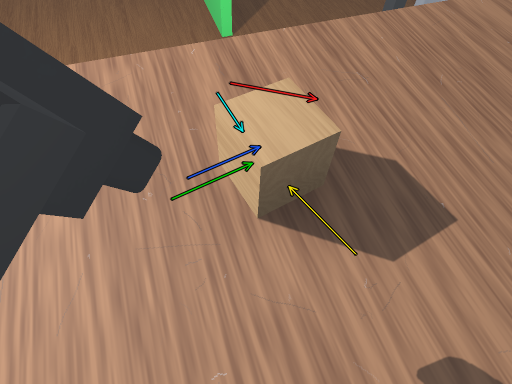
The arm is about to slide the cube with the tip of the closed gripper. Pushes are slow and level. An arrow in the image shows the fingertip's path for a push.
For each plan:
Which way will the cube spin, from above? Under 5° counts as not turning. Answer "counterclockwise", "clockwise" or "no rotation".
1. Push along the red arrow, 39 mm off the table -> clockwise
